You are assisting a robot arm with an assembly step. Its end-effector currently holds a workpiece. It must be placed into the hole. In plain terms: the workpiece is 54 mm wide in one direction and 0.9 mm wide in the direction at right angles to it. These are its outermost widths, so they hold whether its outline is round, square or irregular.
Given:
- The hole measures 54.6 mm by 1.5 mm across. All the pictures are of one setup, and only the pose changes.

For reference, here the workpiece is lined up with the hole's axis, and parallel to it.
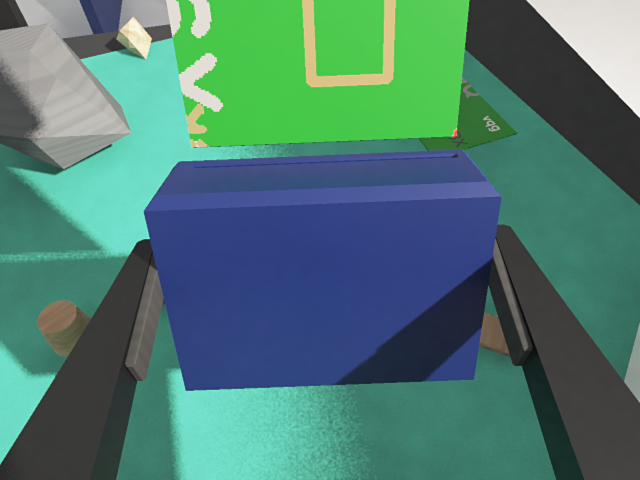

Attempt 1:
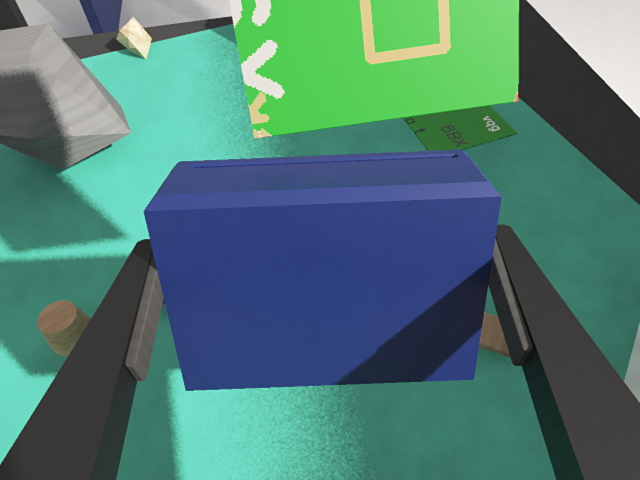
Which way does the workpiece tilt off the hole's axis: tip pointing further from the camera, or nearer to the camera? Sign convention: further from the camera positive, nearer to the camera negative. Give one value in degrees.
-7.7
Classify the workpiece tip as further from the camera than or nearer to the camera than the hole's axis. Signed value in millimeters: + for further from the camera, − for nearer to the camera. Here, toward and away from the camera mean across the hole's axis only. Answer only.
2.7
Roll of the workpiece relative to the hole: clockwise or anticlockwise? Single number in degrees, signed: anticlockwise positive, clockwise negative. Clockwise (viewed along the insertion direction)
1.4
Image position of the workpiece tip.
[385, 120]
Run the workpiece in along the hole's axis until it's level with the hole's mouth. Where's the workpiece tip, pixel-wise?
[384, 155]
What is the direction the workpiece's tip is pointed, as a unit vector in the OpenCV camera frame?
[0.13, 0.93, 0.35]
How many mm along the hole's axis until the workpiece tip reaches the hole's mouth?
7.5 mm

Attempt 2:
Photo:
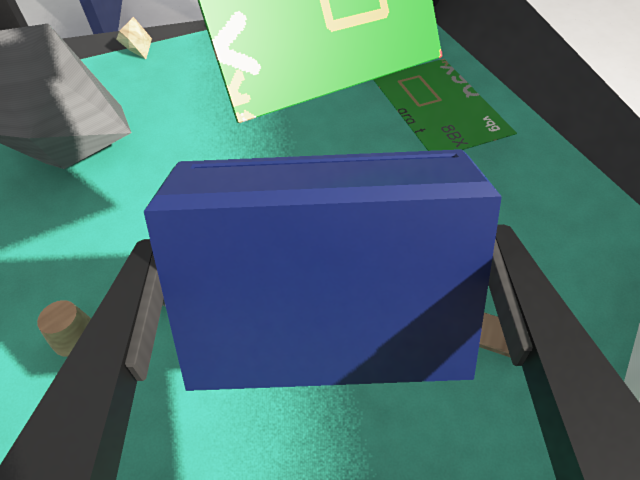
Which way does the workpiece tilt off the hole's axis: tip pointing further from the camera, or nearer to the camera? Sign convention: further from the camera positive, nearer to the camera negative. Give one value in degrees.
-9.1
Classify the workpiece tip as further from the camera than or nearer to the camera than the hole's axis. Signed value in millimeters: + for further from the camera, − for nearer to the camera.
7.3
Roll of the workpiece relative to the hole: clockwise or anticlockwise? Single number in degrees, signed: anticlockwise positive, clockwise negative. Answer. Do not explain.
34.8
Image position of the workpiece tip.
[351, 86]
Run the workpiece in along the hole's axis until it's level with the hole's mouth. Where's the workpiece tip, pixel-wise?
[352, 148]
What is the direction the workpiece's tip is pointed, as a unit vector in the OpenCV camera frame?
[0.26, 0.91, 0.32]
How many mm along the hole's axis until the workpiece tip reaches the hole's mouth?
13.4 mm

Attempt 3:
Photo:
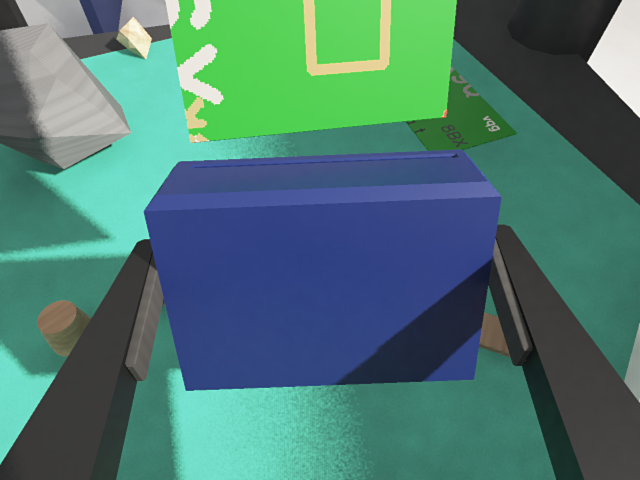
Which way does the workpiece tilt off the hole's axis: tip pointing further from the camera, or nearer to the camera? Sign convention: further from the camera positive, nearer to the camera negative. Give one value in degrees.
1.3
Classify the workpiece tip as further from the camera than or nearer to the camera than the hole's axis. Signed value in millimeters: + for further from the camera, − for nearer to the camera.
2.9
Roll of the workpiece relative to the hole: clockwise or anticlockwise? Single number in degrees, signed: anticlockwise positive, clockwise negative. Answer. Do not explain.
10.8
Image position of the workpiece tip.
[323, 129]
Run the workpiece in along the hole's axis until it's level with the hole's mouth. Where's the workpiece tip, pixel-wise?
[324, 156]
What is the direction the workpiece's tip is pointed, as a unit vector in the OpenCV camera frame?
[0.04, 0.86, 0.50]
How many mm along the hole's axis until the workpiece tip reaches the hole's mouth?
5.8 mm

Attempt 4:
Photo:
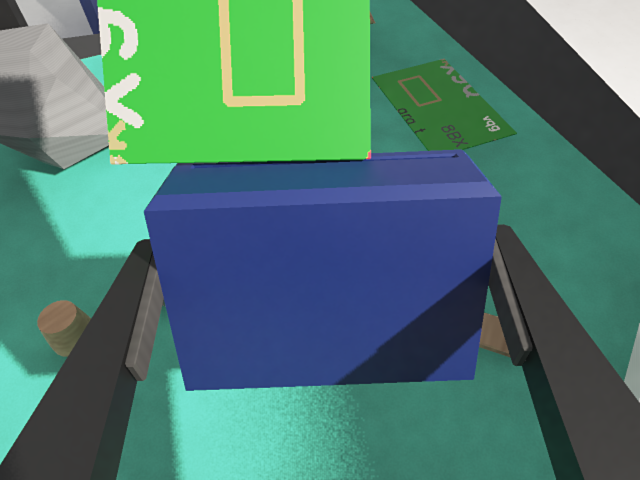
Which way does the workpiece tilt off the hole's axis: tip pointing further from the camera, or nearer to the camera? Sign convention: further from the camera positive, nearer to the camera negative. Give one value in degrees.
-20.6
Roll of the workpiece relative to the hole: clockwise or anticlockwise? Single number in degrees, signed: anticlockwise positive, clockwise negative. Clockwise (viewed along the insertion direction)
-1.1
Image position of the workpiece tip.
[240, 161]
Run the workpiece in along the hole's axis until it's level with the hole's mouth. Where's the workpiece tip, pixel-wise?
[240, 164]
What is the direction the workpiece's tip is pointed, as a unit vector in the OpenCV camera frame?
[0.02, 0.99, 0.14]
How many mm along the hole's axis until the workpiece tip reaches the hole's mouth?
0.6 mm
